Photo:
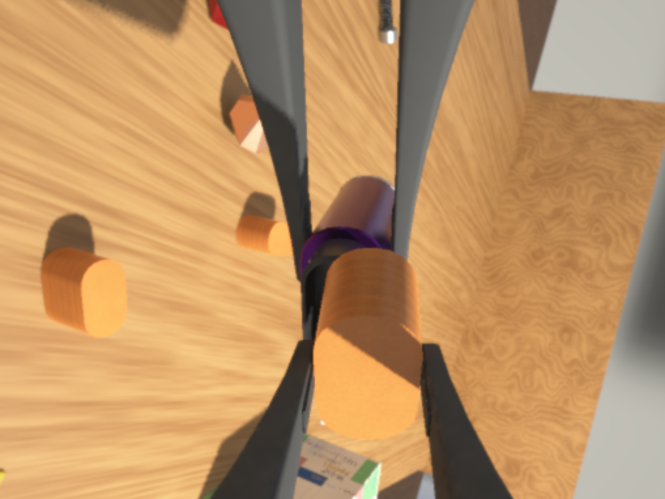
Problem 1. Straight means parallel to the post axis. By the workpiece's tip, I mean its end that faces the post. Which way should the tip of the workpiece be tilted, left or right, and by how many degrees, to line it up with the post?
Right, 7.0 degrees
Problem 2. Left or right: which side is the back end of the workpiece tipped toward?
Right
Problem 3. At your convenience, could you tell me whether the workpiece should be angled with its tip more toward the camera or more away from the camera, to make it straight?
Away
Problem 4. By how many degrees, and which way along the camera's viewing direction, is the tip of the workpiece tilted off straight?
9.6° toward the camera
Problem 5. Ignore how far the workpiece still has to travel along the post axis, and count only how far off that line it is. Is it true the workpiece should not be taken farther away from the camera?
No
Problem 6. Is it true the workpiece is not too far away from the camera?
Yes
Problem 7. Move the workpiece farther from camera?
Yes
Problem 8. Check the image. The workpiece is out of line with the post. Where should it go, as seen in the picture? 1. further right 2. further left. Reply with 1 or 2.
2
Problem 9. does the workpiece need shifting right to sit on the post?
no
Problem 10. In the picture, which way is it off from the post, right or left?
right
